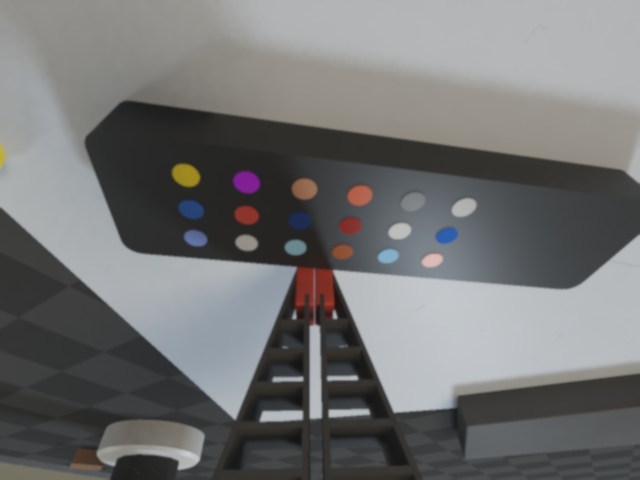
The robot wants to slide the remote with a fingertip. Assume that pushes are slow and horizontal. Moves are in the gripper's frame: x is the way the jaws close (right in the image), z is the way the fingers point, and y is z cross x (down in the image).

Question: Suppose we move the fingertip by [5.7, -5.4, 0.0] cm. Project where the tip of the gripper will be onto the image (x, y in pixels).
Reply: [508, 145]

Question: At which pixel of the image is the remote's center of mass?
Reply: [383, 211]

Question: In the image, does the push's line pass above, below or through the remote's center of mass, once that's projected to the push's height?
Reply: Below it

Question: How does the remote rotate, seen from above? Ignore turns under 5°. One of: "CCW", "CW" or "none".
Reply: CCW
